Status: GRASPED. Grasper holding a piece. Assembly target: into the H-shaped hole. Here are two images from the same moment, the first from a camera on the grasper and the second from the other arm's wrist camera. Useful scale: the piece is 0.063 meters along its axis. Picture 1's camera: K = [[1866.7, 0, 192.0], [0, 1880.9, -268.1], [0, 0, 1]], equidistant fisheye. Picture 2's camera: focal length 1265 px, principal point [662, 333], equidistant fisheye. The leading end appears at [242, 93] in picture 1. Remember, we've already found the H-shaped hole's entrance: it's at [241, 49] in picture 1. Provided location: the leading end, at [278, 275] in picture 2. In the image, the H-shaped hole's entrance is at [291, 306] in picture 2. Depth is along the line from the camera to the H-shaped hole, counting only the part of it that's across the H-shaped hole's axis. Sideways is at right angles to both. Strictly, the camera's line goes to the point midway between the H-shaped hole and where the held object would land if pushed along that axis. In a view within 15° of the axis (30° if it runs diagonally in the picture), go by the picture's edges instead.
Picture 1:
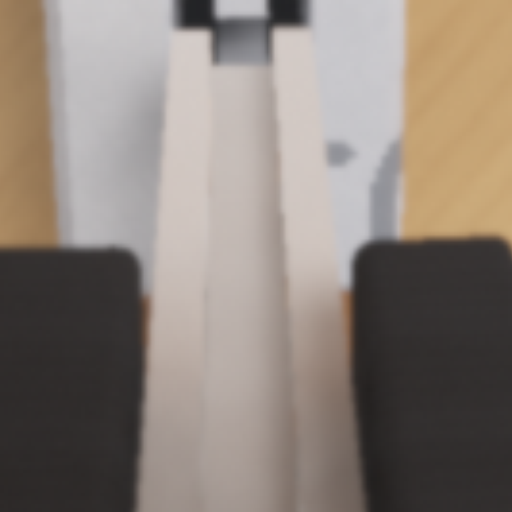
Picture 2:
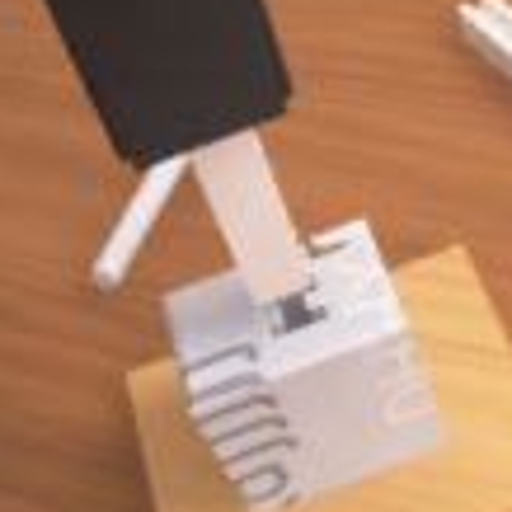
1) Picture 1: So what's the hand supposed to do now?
It's lined up and straight, so guide it straight in.

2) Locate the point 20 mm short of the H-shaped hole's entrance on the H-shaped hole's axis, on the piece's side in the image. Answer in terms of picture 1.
[244, 192]

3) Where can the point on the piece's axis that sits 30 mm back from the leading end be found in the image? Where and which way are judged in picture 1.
[248, 360]

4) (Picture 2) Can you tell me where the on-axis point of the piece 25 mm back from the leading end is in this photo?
[225, 149]

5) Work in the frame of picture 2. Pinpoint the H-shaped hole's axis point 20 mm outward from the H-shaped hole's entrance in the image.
[252, 213]

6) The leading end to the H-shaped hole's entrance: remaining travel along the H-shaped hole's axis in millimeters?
7.0 mm

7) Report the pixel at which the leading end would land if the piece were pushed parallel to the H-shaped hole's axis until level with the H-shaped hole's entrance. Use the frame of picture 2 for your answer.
[292, 306]

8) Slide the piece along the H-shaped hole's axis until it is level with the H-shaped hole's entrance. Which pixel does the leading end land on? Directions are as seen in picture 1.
[241, 49]
